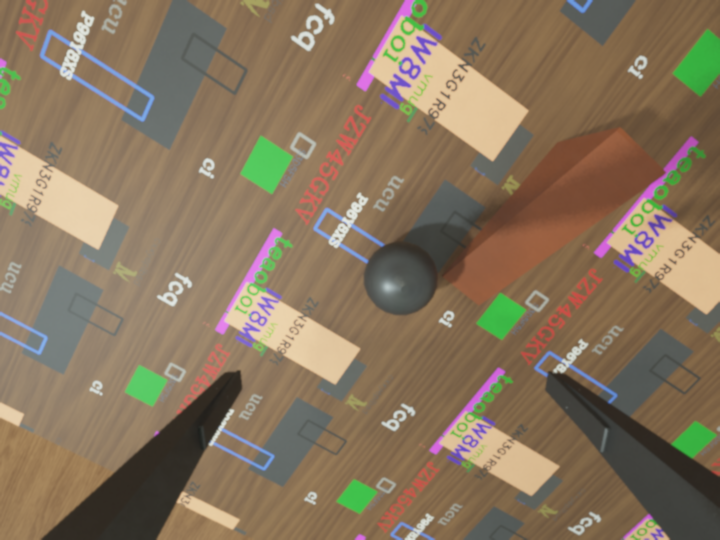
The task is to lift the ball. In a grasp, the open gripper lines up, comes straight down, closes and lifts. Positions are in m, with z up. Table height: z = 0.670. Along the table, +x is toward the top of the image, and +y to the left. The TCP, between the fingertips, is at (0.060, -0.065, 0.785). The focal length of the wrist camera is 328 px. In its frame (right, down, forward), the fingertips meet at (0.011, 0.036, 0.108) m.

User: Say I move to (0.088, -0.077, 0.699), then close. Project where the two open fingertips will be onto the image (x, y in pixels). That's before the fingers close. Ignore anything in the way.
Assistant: (315, 248) and (493, 248)

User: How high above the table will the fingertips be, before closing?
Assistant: 0.029 m

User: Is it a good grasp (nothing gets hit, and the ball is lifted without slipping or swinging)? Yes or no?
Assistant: No

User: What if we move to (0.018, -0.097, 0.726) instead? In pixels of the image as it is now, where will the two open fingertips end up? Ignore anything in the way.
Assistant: (349, 387) and (537, 388)

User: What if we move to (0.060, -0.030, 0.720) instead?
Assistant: (220, 309) and (411, 309)

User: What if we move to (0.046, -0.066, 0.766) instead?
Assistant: (265, 383) and (519, 384)

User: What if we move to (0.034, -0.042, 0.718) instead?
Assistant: (248, 352) and (430, 353)

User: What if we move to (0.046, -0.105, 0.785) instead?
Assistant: (363, 417) and (660, 418)

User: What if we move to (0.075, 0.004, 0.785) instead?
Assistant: (26, 335) and (336, 336)

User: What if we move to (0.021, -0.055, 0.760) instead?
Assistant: (248, 427) and (480, 428)
